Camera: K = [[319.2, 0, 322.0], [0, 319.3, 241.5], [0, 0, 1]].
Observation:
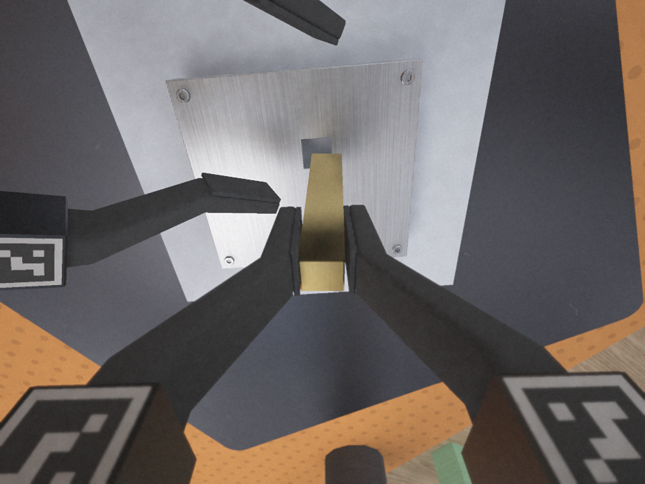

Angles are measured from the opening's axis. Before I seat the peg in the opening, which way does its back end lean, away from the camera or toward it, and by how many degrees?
Away from the camera, by 8 degrees.
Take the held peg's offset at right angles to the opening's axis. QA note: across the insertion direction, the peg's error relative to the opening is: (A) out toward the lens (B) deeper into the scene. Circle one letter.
B
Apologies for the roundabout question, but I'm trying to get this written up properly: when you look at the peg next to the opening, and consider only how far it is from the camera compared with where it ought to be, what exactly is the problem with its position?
It's too far from the camera
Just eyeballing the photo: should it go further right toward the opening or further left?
It should go further left.
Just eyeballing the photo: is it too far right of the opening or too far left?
It's too far right.
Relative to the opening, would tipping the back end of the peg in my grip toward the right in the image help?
Yes
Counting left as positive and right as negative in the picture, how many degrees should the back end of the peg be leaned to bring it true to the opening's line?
-3°
